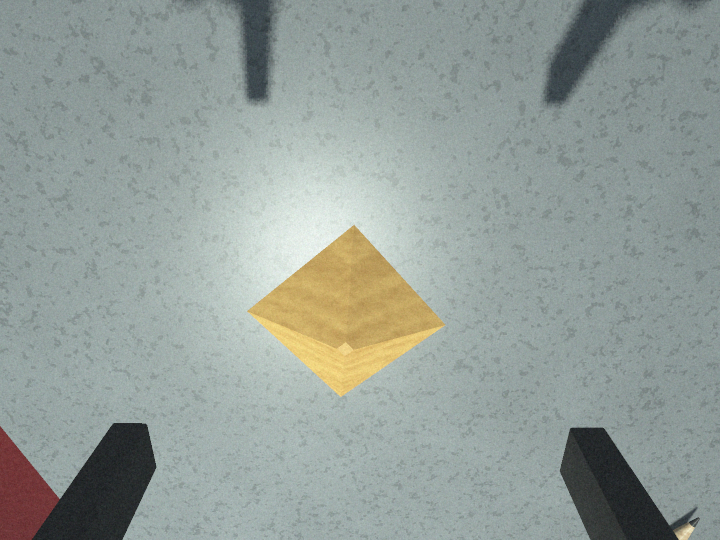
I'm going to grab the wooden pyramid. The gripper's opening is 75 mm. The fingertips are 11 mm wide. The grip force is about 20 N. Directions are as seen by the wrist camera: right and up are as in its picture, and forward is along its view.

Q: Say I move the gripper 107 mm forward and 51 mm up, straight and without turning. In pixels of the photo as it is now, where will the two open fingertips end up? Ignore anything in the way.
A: [265, 221] and [455, 223]

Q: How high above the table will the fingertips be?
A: -15 mm

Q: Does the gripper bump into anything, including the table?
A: Yes.

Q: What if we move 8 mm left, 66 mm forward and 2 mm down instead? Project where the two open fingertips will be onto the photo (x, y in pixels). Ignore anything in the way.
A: [214, 379] and [454, 381]
